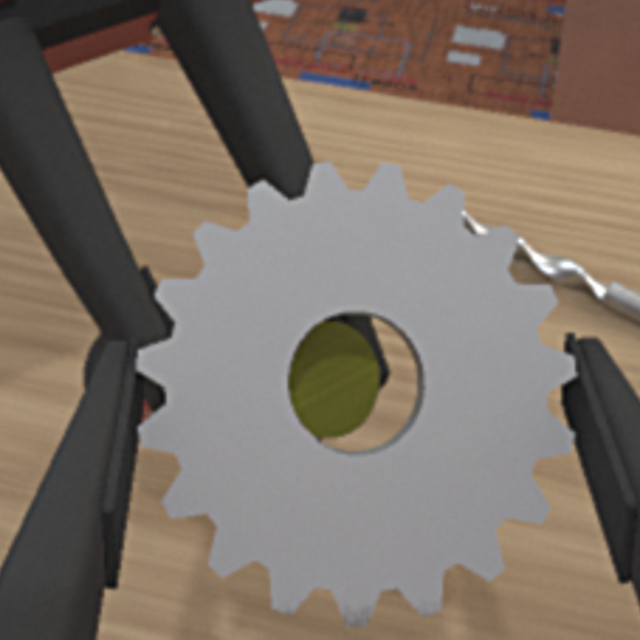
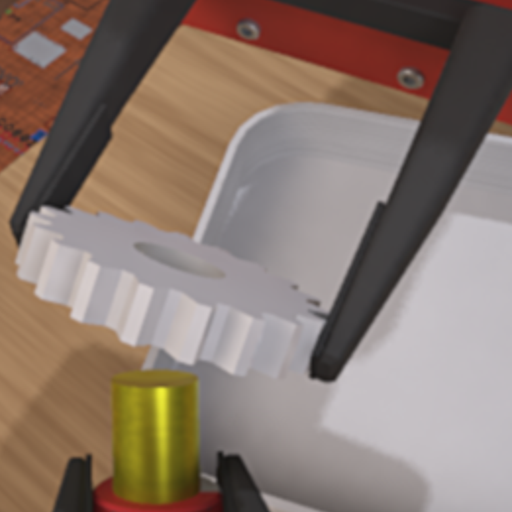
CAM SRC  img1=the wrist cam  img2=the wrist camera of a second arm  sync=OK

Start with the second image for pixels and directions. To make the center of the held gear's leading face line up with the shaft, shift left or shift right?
Left
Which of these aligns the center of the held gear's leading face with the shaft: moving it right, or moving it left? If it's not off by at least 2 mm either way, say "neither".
neither
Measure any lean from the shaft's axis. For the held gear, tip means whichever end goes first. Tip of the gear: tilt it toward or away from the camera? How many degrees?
Toward, 7°
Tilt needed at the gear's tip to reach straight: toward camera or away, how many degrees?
Toward, 7°
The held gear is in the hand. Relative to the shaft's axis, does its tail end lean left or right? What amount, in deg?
Right, 19 deg
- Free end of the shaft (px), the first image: (328, 379)
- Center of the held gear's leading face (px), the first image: (352, 381)
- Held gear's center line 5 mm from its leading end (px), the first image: (355, 381)
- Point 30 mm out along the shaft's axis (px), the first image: (446, 382)
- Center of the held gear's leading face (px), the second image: (163, 308)
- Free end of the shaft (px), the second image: (154, 378)
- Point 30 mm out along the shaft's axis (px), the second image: (150, 178)
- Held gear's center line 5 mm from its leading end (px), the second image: (173, 277)
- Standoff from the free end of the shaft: 10.6 mm
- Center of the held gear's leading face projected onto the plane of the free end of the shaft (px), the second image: (164, 378)
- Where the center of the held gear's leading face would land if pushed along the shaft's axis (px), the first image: (316, 380)
